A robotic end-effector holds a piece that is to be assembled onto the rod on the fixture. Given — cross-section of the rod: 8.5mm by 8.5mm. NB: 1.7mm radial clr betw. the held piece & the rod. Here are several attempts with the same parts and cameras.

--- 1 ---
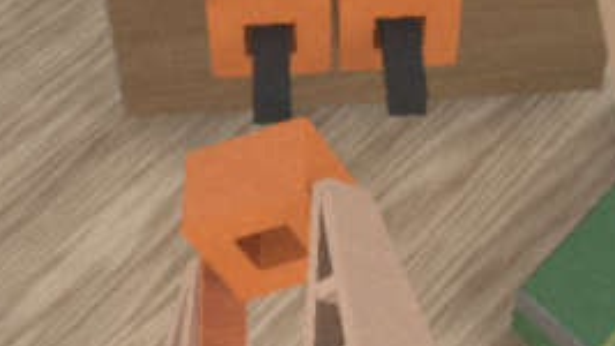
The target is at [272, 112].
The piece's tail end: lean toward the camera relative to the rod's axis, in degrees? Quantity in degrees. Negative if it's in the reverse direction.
+5.8
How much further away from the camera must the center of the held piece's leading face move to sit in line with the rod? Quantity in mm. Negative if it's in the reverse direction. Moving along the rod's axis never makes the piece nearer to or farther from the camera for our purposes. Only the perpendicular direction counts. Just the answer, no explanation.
+0.2
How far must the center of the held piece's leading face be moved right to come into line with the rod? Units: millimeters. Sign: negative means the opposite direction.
-0.1
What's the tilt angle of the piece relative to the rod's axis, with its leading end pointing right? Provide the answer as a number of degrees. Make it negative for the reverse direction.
+2.5
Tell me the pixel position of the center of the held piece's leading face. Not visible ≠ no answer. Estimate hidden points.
[274, 172]

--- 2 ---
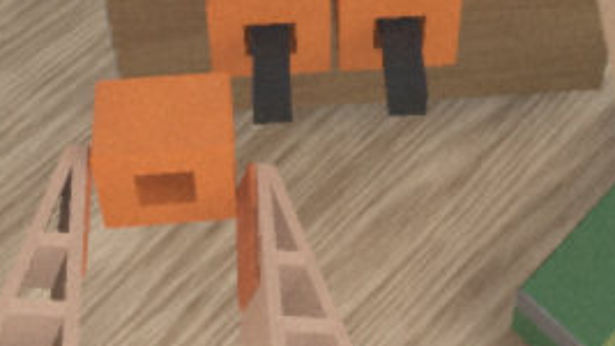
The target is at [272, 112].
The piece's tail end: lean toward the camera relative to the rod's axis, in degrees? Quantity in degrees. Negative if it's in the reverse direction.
+0.1
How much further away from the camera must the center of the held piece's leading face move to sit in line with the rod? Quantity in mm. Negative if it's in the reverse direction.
+3.2
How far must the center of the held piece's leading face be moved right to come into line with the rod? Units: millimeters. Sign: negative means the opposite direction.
+22.6
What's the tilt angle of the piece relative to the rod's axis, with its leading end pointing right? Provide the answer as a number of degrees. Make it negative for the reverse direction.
-1.2
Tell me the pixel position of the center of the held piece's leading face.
[167, 113]

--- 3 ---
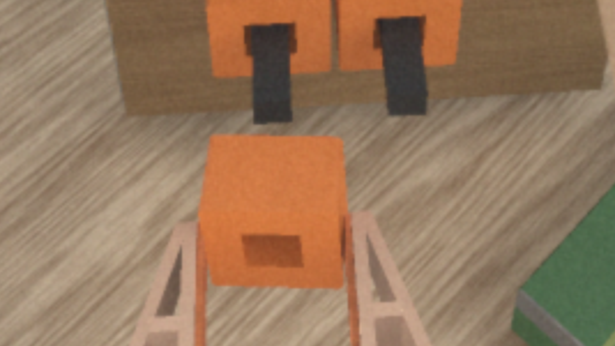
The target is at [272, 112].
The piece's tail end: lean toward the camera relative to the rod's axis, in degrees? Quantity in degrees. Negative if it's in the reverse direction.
+3.1
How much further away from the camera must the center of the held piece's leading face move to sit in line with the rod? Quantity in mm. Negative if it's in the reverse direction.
-4.3
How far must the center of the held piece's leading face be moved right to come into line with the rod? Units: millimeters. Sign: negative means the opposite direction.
-1.3
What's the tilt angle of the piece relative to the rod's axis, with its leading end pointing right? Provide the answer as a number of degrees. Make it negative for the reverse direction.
+6.9
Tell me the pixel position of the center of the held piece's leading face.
[280, 174]

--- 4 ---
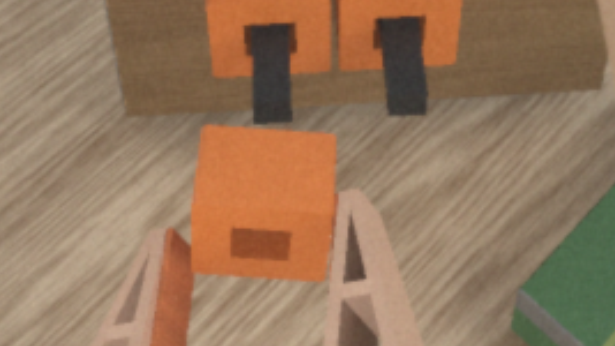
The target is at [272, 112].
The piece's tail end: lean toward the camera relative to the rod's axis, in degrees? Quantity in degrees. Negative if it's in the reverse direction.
+0.1
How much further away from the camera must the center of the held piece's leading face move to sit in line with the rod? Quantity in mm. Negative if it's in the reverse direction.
-0.3
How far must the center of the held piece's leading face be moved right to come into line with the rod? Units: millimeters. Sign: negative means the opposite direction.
+1.4
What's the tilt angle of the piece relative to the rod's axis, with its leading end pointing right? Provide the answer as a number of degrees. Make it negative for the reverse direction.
+5.8
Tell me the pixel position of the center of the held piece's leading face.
[267, 164]

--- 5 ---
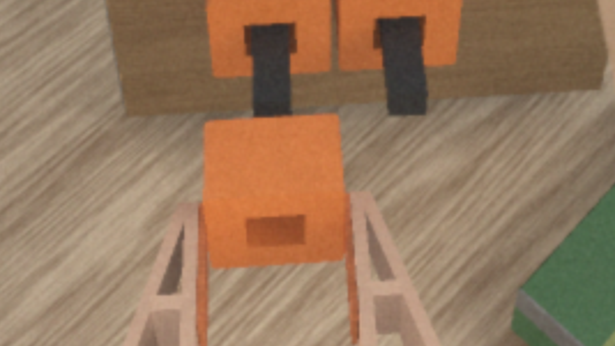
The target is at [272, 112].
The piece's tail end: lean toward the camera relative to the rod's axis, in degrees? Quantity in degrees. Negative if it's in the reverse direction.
0.0
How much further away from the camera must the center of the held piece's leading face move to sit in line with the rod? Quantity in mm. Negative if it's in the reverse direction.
0.0
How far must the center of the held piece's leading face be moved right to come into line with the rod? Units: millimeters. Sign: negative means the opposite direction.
0.0
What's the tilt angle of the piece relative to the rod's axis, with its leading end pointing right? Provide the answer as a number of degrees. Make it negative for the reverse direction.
0.0
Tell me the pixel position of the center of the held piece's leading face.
[273, 153]
